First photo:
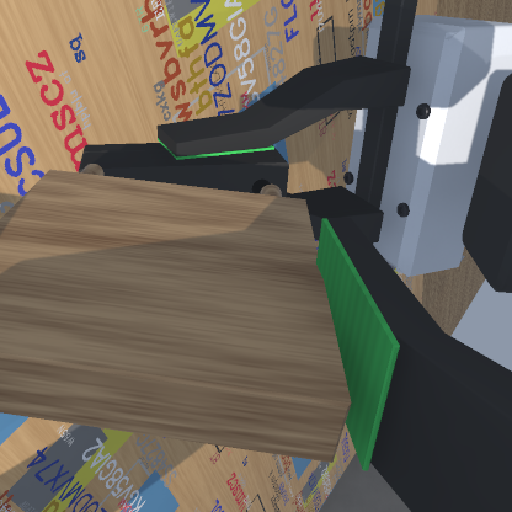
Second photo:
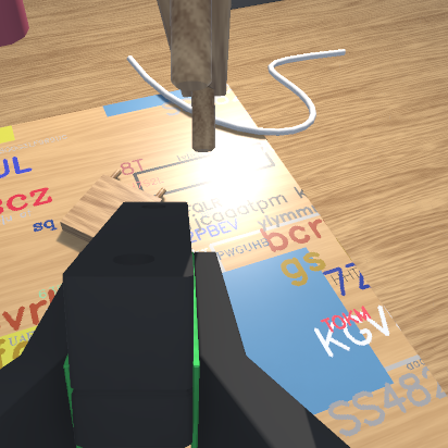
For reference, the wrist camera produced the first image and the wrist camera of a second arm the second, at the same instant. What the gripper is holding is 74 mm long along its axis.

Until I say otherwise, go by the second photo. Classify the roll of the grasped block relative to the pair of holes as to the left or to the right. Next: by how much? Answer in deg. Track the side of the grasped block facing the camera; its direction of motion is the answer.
Left, 5 degrees
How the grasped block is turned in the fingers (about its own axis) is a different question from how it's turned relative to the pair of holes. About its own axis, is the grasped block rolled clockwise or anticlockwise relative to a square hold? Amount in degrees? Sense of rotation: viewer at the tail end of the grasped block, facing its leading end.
Clockwise, 5 degrees
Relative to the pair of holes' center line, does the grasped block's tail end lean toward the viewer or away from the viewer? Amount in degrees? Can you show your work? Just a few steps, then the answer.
If it were straight, the grasped block would be seen about 91° from end-on
It's seen about 103° from end-on
Its tail end leans 103 - 91 = 12° away from the viewer, so its leading end points toward the viewer
Answer: Away, 12 degrees
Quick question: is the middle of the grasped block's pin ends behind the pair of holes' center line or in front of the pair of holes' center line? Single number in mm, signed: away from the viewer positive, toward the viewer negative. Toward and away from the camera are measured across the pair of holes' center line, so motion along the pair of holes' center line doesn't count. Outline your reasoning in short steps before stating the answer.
The second photo: leading end at [199, 127], pair of holes at [146, 225]
The first photo: leading end at [181, 182], pair of holes at [185, 191]
Let g be the gap along the axis, d the offset away from the second photo's camera, and s the offset to the right in the second photo
s ≈ 9.3 mm
In the second photo it looks 16.8 mm out along the axis: 0.98 g + 0.19 d - 0.01 s = 16.8
In the first photo it looks -0.4 mm across the axis (right is positive): -0.98 d + 0.21 s = -0.4
Solving: g = 16.8 mm, d = 2.4 mm
Answer: 2.4
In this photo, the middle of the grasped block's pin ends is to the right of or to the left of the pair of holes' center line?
Right
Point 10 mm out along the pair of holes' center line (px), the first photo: [189, 205]
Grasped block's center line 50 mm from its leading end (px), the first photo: [144, 294]
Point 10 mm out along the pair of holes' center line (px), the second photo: [145, 168]
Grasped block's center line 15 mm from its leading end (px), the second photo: [198, 38]
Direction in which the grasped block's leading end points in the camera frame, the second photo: [0.01, 1.00, 0.06]
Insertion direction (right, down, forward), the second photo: [0.00, 0.96, 0.27]
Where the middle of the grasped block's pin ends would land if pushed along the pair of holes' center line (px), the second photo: [198, 223]
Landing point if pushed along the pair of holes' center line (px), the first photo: [176, 160]
